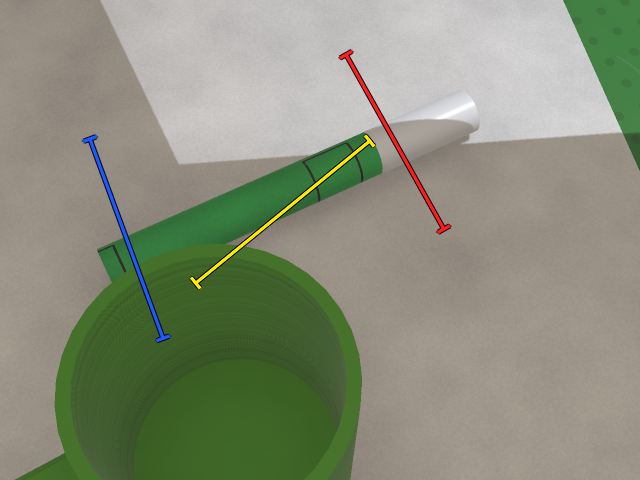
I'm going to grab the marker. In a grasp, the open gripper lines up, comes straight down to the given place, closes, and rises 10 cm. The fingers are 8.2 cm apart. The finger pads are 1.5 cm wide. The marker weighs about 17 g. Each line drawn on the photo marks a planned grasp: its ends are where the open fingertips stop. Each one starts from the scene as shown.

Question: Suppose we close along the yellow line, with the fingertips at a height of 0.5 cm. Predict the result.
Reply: A finger hits the marker on the way in.

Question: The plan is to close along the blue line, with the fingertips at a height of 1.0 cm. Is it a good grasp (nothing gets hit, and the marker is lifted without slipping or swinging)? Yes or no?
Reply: No
